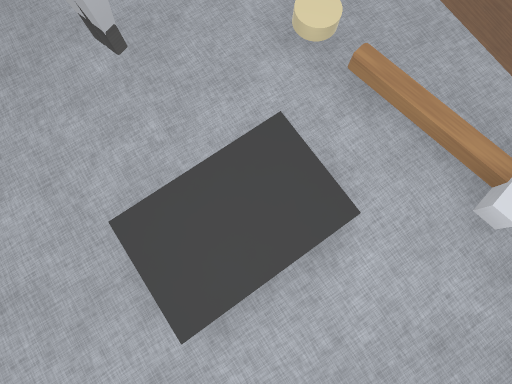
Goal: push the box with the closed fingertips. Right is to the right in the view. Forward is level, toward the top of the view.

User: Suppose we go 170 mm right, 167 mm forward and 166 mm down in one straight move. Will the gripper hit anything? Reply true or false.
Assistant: true
